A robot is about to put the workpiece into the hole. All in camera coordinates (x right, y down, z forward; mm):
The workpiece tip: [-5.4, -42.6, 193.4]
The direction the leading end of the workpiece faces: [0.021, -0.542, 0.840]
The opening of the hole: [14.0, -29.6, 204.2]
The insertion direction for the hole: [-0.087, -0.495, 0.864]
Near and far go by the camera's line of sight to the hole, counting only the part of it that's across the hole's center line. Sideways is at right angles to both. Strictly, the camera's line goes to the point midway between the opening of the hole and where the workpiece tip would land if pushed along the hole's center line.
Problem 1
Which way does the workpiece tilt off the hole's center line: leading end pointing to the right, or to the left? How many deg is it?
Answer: 7° right
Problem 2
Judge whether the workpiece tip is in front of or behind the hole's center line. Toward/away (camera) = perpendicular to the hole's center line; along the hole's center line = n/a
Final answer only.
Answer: in front
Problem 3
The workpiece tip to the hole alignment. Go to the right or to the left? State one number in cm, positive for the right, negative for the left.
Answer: +1.37
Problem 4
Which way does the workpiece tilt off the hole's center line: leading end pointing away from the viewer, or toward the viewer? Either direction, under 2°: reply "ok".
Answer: ok
